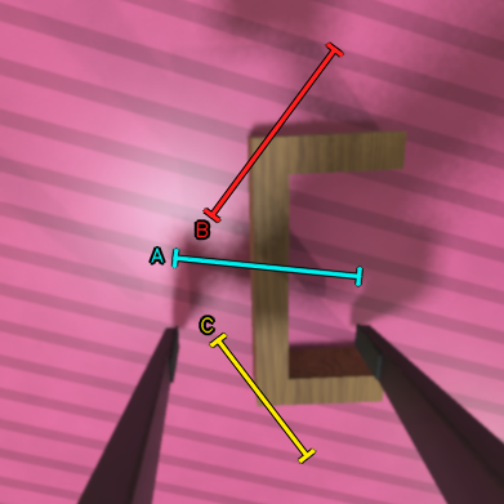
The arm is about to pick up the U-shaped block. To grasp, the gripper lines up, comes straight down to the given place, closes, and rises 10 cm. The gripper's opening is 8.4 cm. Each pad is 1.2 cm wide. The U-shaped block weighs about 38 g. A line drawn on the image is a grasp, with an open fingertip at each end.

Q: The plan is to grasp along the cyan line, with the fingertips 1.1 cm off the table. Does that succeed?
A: Yes
